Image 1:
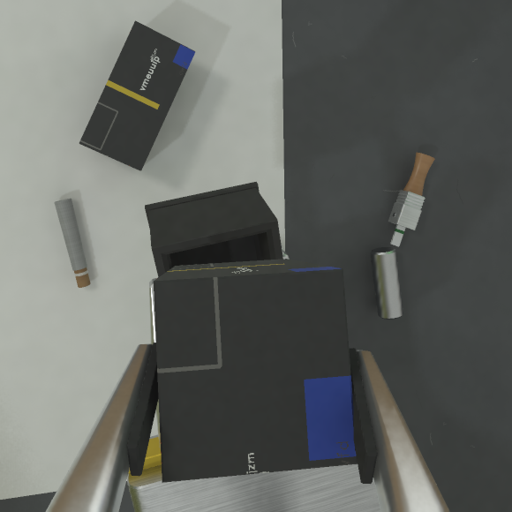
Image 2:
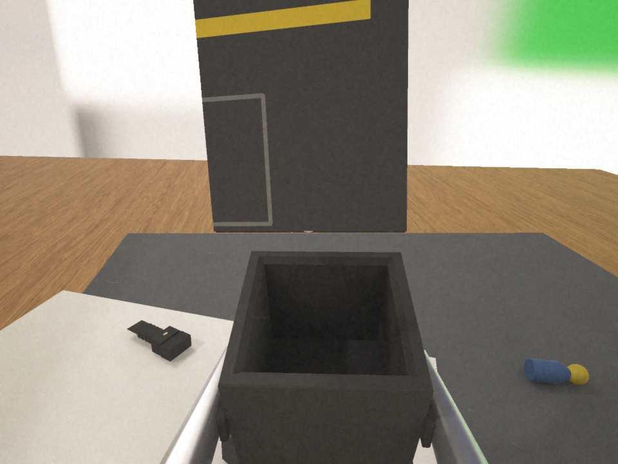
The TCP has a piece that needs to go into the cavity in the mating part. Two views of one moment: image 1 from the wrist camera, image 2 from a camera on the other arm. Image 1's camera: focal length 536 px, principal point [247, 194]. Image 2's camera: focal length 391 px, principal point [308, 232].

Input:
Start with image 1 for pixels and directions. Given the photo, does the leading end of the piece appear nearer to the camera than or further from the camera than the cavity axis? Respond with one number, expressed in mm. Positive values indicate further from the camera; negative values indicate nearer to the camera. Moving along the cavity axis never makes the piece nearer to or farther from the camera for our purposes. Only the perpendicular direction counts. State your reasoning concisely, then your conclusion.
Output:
Image 1: leading end at [234, 318], cavity at [226, 289]
Image 2: leading end at [322, 217], cavity at [325, 306]
Let g be the gap along the axis, d the offset away from image 1's camera, and s the offset to the right in image 1
s ≈ -0.5 mm
In image 1 it looks 11.4 mm out along the axis: 0.51 g + 0.86 d = 11.4
In image 2 it looks 23.7 mm out along the axis: 0.68 g - 0.73 d + 0.08 s = 23.7
Solving: g = 30.0 mm, d = -4.6 mm
Answer: -4.6
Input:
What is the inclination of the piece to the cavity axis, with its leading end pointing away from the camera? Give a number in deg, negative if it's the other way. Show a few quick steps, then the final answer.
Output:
If it were straight, the piece would be seen about 33° from end-on
It's seen about 8° from end-on
Its rear end leans 33 - 8 = 25° nearer to the camera, so its leading end points further from the camera
Answer: 25
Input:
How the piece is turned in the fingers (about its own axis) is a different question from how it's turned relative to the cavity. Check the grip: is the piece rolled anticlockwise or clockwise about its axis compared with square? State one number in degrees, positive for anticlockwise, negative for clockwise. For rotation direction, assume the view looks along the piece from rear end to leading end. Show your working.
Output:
Across its leading end, its midline runs from [179, 322] to [288, 314]
Square in the fingers, that would run from [179, 317] to [288, 319]
So it's rolled about 5° anticlockwise
Answer: 5
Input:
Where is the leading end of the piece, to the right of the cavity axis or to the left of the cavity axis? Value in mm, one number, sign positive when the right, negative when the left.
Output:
-0.5
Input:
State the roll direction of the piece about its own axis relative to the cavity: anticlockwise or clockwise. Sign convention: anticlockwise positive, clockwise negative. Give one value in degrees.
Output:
-9
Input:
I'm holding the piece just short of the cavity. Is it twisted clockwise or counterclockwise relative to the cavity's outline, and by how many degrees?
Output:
Clockwise, 9 degrees.
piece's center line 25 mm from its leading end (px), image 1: [238, 328]
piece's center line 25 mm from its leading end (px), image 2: [318, 120]
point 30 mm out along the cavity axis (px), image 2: [325, 227]
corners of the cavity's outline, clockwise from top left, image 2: [263, 259], [387, 261], [408, 371], [241, 367]
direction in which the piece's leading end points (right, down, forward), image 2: [0.04, 0.98, 0.19]
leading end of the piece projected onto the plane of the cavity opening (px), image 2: [322, 296]
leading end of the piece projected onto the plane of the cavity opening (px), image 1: [222, 281]
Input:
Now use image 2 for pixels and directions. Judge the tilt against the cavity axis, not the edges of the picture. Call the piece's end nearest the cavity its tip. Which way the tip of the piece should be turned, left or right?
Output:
It should be turned to the left.
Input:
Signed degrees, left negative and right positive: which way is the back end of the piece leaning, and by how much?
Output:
-2°
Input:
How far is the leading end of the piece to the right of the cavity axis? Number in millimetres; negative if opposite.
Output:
-0.9
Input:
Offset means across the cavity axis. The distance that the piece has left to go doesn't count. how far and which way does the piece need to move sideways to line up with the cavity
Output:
0.9 mm right
